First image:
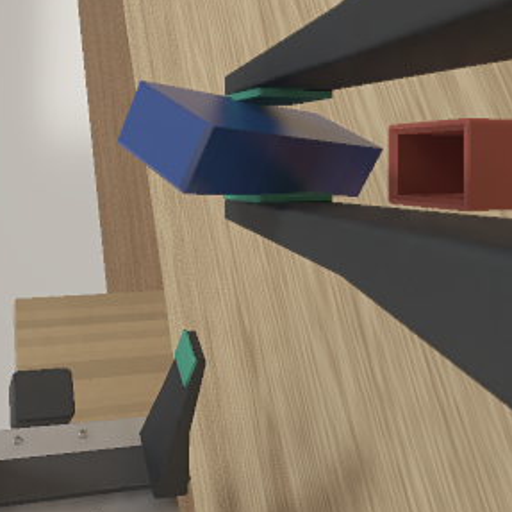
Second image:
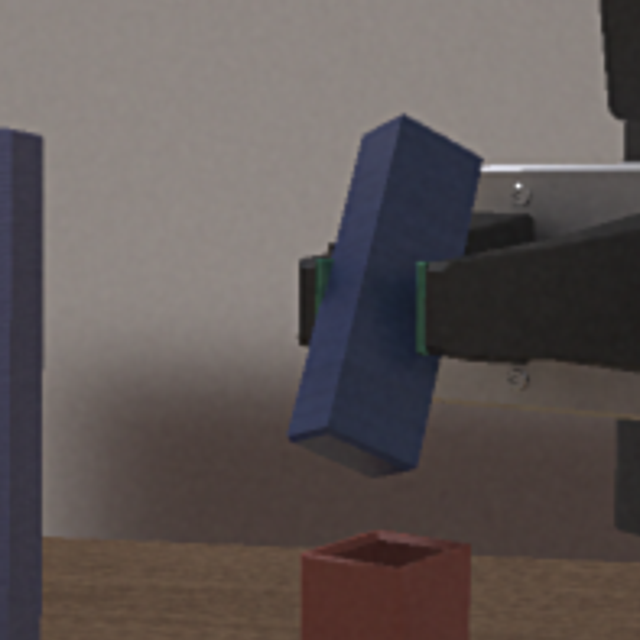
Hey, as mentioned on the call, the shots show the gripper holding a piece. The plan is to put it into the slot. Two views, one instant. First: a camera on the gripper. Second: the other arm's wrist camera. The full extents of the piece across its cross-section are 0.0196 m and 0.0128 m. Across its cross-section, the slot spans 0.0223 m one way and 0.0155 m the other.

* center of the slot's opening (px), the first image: (424, 164)
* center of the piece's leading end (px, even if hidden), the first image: (338, 154)
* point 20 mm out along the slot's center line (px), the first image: (351, 164)
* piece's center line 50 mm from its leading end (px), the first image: (211, 140)
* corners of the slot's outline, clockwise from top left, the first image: (393, 134), (459, 129), (459, 199), (393, 194)
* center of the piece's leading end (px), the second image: (350, 457)
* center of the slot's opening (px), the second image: (387, 548)
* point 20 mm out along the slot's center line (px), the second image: (388, 437)
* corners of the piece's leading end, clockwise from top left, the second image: (292, 443), (327, 434), (408, 471), (372, 478)
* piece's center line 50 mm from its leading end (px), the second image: (408, 209)
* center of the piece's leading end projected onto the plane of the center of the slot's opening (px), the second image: (349, 554)
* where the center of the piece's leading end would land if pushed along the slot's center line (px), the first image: (398, 154)
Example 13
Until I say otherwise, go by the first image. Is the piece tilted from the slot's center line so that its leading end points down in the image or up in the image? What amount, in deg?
down, 3°
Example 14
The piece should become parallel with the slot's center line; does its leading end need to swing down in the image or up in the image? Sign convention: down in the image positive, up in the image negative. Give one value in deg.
-3
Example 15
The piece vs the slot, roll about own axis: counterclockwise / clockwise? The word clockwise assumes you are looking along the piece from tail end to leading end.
clockwise
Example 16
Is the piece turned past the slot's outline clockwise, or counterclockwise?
clockwise
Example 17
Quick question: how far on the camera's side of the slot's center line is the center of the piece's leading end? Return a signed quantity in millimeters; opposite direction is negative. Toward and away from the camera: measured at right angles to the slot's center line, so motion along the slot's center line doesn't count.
-9.2
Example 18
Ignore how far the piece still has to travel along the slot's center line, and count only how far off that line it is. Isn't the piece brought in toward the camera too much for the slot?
No
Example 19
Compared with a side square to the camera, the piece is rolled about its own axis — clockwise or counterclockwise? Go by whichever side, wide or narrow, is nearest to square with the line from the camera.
clockwise
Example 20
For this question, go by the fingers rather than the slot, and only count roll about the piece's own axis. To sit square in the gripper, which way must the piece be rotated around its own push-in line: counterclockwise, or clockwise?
It must be rotated counterclockwise, by 28 degrees.
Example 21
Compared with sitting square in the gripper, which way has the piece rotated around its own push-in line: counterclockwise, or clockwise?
It has rotated clockwise, by 28 degrees.
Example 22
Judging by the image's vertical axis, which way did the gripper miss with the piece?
Up
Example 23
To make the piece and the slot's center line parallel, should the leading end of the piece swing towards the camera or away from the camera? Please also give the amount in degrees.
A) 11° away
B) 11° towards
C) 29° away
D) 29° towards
D
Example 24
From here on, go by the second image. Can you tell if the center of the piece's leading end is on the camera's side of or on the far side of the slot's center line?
camera's side
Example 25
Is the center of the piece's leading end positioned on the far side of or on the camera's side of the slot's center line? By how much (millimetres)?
camera's side, 6.7 mm
